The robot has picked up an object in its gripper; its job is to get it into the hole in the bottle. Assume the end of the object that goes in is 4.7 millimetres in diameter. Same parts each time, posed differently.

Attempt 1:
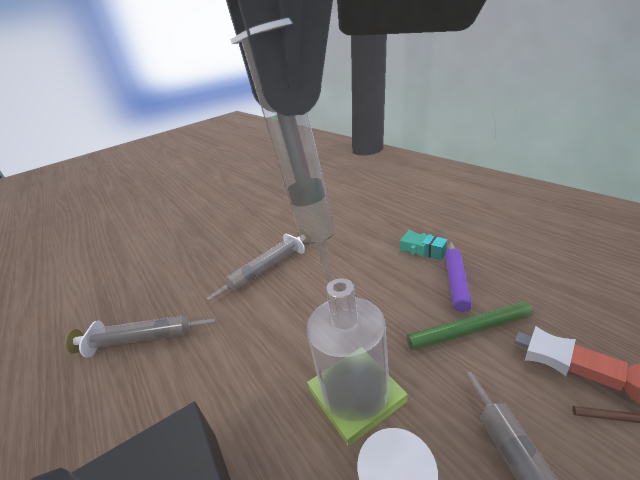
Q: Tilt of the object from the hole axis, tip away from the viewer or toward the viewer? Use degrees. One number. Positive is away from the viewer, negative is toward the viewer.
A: -4
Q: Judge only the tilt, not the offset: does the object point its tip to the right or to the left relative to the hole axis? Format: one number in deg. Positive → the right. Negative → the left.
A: 4
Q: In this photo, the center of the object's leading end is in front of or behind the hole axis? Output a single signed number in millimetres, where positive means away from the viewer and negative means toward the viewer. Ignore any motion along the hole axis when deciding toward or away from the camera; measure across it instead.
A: -1.3
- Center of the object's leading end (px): (329, 278)
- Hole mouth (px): (339, 287)
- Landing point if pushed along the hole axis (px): (331, 290)
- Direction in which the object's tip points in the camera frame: [0.23, 0.85, 0.47]

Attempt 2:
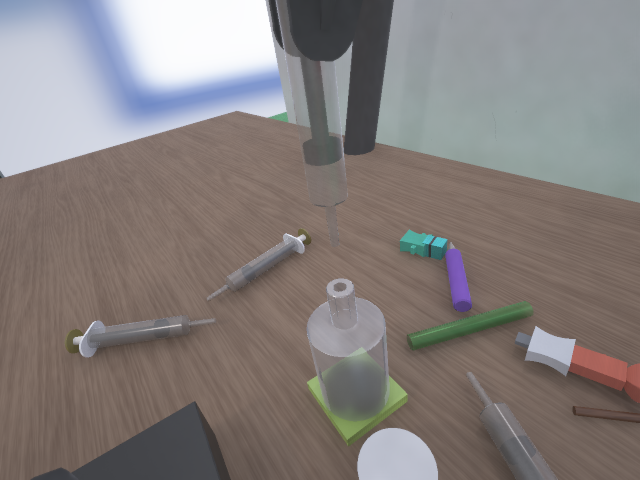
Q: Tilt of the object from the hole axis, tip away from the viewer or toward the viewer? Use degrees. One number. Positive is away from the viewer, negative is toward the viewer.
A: 2
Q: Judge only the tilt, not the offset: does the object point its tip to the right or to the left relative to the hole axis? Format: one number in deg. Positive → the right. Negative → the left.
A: -1
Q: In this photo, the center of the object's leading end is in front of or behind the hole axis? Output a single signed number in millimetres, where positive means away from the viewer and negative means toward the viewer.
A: 1.8
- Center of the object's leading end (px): (335, 244)
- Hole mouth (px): (339, 287)
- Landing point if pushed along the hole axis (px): (341, 284)
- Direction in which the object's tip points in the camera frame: [0.13, 0.81, 0.57]

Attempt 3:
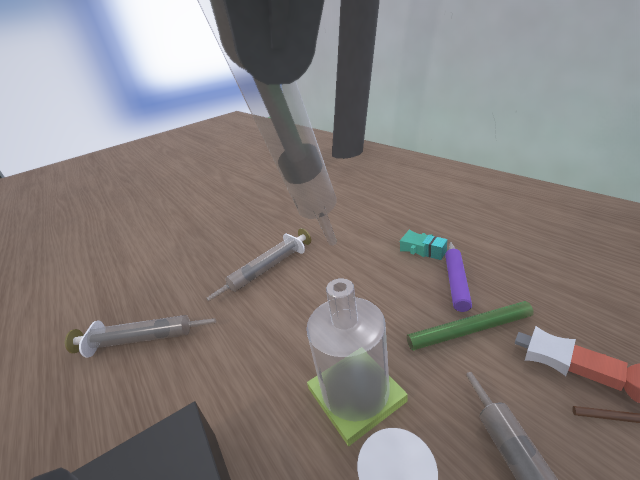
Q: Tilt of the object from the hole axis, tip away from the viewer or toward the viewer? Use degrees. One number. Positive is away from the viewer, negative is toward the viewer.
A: 15
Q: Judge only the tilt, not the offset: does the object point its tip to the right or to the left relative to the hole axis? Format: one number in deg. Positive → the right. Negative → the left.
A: 9
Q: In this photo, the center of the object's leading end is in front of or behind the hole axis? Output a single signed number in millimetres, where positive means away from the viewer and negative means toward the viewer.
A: -0.3
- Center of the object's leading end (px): (332, 242)
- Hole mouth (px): (339, 287)
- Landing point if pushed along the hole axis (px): (339, 287)
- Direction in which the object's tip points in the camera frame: [0.28, 0.62, 0.73]

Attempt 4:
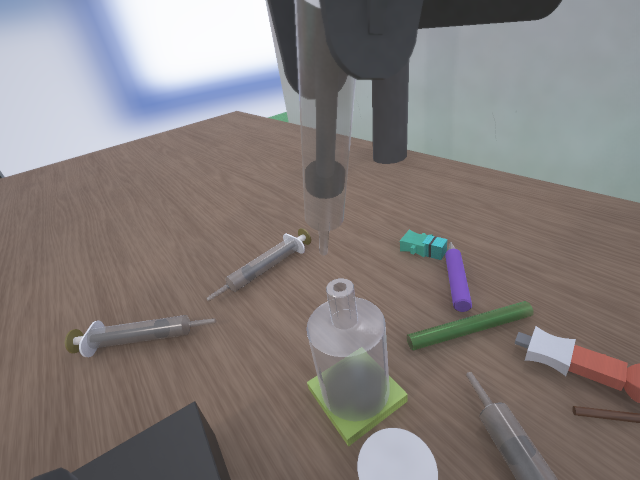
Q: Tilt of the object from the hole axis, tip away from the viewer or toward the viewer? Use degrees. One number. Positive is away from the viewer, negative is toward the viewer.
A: 19
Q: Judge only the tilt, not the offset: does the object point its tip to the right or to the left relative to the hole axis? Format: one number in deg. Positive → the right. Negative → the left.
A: -7
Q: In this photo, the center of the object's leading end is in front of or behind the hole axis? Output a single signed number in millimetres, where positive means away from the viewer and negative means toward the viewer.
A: 2.2
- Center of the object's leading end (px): (323, 252)
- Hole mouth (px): (339, 287)
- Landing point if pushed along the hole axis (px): (329, 285)
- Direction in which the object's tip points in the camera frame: [0.00, 0.62, 0.78]

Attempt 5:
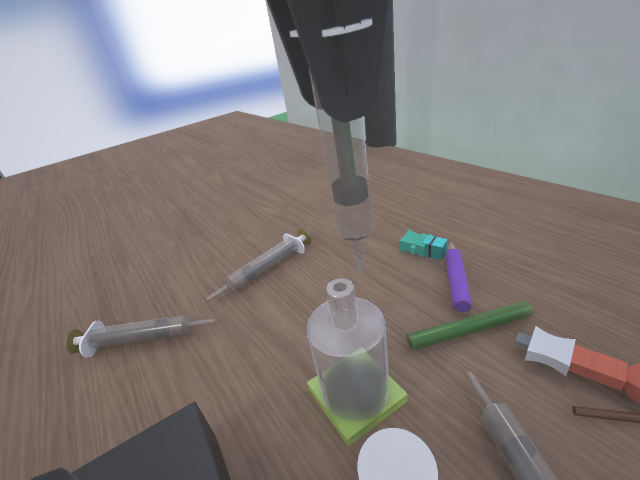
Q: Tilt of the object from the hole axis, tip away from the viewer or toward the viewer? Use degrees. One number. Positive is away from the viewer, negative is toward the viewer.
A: 4
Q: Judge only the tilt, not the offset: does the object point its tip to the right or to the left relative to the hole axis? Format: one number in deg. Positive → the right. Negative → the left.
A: 2
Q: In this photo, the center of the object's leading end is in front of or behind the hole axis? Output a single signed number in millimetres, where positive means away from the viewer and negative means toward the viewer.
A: 4.3
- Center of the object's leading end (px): (361, 270)
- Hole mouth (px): (339, 287)
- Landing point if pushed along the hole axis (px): (362, 278)
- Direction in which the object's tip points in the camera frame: [0.17, 0.79, 0.59]

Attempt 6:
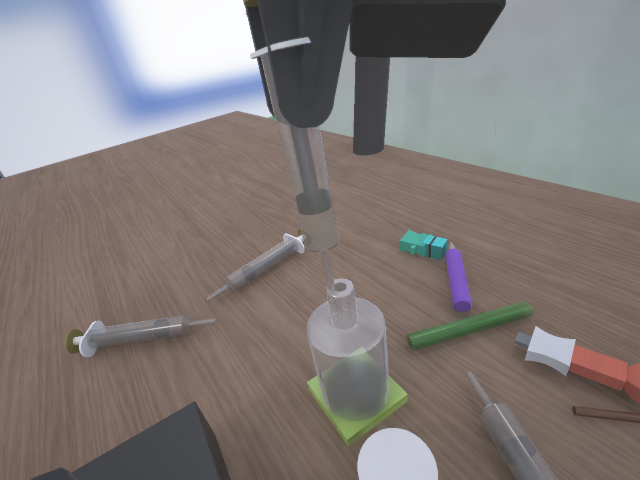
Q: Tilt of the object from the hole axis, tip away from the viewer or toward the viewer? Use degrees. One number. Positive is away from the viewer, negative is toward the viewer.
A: -7
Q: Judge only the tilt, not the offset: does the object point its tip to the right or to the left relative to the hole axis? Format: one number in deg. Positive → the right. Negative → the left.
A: 2
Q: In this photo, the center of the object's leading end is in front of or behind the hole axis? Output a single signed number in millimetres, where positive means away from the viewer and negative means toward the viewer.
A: -1.1
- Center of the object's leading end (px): (331, 287)
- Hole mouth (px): (339, 287)
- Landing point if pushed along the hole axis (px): (331, 289)
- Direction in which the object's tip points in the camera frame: [0.18, 0.88, 0.44]
